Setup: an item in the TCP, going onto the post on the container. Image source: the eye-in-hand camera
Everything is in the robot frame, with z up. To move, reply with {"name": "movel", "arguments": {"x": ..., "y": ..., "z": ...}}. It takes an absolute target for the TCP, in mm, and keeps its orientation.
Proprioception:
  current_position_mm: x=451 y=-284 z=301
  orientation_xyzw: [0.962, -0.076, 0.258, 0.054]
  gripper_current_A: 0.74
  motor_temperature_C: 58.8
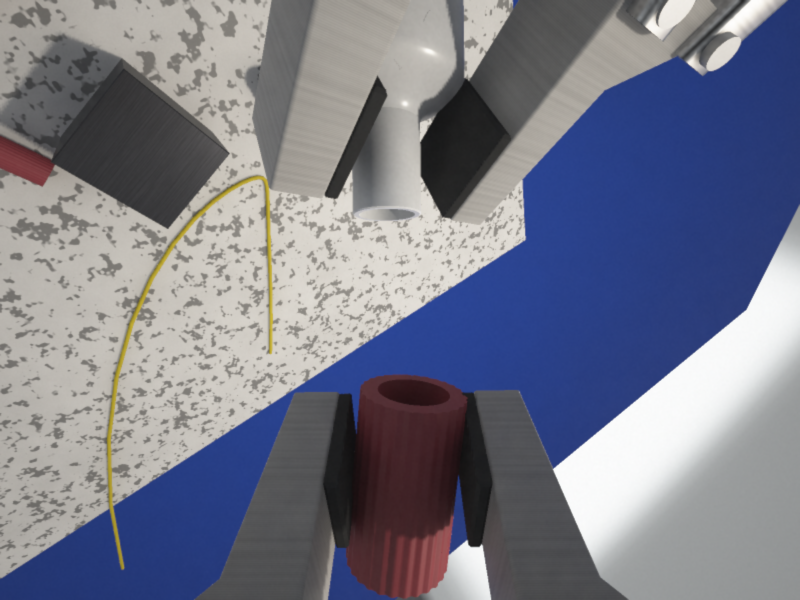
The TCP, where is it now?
x=451 y=-284 z=301
